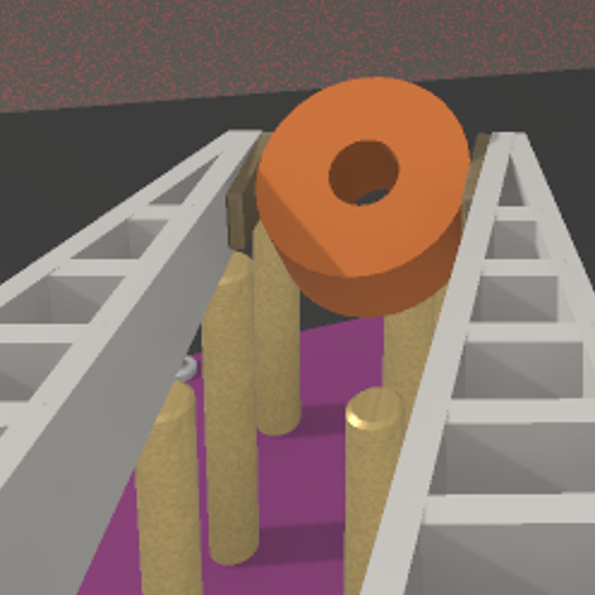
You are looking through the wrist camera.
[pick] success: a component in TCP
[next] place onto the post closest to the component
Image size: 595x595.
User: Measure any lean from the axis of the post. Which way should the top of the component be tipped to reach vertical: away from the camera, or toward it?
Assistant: away
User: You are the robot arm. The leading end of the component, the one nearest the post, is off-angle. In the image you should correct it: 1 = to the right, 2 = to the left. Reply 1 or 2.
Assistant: 2
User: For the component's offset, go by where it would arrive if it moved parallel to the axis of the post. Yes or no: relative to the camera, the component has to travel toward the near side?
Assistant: Yes
